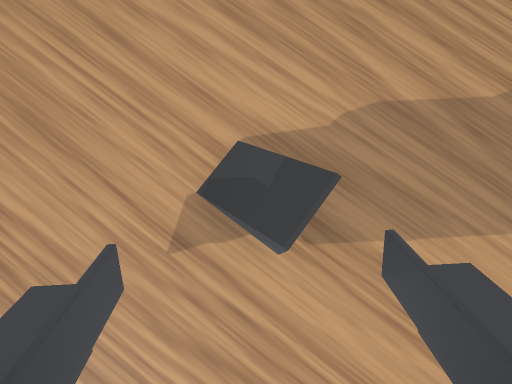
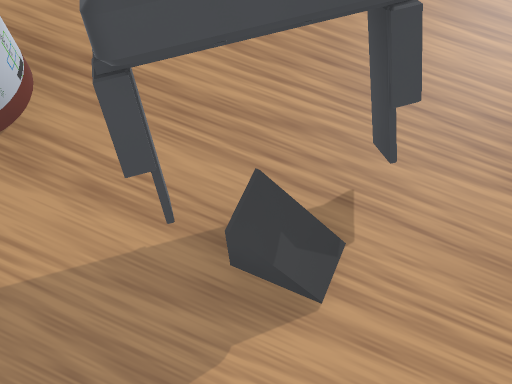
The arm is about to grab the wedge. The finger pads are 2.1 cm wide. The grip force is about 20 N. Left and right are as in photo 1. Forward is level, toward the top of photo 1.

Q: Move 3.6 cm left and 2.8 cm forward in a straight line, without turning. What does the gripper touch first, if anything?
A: The wedge
